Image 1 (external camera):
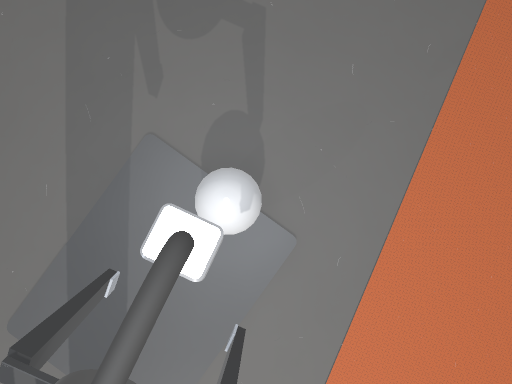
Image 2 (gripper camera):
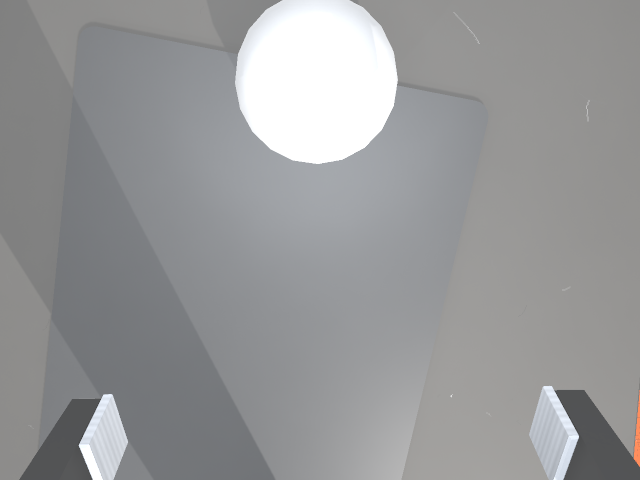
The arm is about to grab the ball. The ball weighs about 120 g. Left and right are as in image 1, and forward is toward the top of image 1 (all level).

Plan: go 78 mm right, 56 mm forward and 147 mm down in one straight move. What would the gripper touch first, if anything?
The ball
